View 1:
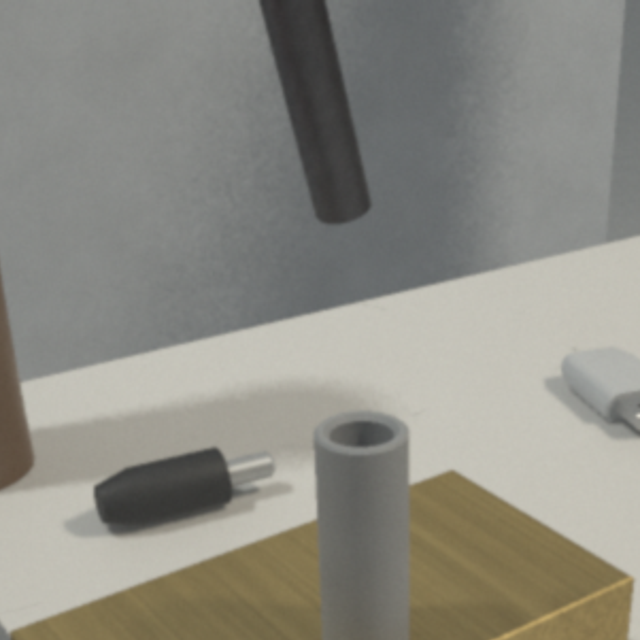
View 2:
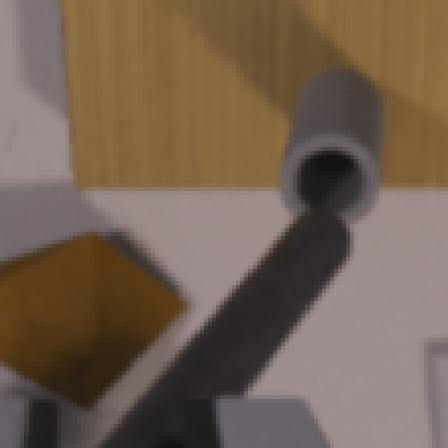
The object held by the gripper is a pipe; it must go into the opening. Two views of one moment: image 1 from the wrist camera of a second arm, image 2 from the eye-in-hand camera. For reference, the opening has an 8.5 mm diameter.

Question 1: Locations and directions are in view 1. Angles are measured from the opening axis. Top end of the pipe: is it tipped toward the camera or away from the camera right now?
toward

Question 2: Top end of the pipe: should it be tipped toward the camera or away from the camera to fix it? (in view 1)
away

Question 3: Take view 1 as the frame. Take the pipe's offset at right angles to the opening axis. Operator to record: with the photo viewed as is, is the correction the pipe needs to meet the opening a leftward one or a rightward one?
Rightward

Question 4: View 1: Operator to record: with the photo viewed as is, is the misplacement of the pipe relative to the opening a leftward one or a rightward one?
Leftward

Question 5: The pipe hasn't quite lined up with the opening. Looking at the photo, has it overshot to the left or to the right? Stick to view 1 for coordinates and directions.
It has overshot to the left.

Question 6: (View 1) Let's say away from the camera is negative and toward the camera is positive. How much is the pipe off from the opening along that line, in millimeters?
-3 mm

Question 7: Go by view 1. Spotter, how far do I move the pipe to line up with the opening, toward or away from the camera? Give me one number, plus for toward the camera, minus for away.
+3 mm

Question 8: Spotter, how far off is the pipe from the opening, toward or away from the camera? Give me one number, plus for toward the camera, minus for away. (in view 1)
-3 mm

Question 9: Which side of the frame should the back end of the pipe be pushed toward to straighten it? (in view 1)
Right
